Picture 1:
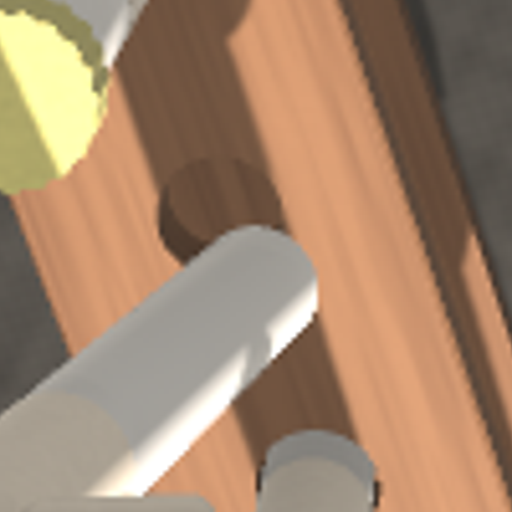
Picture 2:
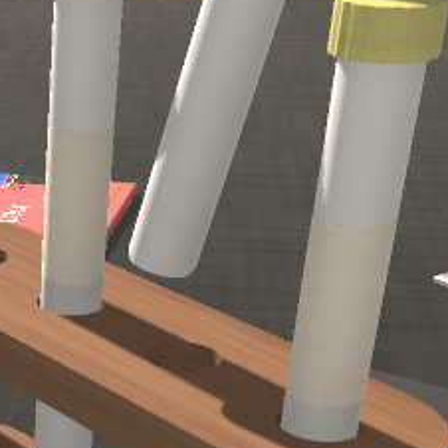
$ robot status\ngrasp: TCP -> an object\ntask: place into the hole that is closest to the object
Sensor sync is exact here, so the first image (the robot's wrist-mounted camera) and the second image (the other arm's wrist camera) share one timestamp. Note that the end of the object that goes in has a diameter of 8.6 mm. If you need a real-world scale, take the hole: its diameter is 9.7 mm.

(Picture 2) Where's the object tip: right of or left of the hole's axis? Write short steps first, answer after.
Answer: Tip at (160, 264), hole at (183, 356)
Gap along the axis ≈ 12.8 mm
Pushed straight in, it lands at (151, 358)
Its miss has a component of 31.6 px left
Scale that way ≈ 7.86 px/mm
Offset = 31.6 / 7.86 = 4.0 mm
Answer: Left

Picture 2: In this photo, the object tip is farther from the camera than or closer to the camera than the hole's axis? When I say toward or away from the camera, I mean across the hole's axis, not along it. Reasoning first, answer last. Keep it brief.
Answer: Picture 2: tip at (160, 264), hole at (183, 356)
Picture 1: tip at (262, 282), hole at (219, 217)
Let g be the gap along the axis, d the offset away from picture 2's camera, and s the offset to the right in picture 2
s ≈ -4.0 mm
In picture 2 it looks 11.1 mm out along the axis: 0.92 g + 0.4 d = 11.1
In picture 1 it looks 3.5 mm out along the axis: 0.33 g + 0.93 d - 0.14 s = 3.5
Solving: g = 12.6 mm, d = -1.3 mm
Answer: Closer

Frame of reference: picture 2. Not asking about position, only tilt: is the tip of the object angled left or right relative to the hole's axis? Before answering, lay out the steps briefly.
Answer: Tip at (160, 264)
20 mm back along its center line: (210, 104)
If it were straight, that would be at (175, 99)
The difference has a component of 35.8 px right
At about 8.79 px/mm, that's 35.8 / 8.79 = 4.1 mm
Its tail end leans asin(4.1 / 20) = 12° that way, so its tip points left
Answer: Left
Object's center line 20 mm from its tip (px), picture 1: (177, 359)
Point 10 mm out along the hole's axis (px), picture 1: (206, 261)
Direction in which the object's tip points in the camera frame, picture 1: [0.39, -0.23, 0.89]
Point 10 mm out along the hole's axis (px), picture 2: (191, 283)
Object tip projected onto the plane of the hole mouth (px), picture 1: (276, 225)
